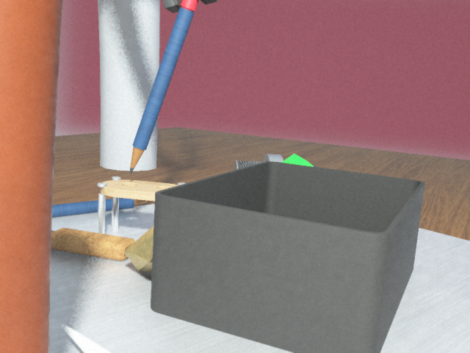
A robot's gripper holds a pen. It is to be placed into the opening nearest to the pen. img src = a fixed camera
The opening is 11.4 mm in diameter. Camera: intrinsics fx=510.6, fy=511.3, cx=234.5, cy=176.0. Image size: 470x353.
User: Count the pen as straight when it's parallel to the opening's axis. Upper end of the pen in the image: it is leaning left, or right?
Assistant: right

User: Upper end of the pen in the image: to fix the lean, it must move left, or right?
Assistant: left

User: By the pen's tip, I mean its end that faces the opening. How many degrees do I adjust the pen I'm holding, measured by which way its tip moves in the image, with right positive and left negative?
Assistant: 16°

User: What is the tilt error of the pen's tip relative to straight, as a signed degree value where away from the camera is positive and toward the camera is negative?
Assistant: +6°

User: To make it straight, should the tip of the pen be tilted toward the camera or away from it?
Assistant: The tip should be tilted 6° toward the camera.
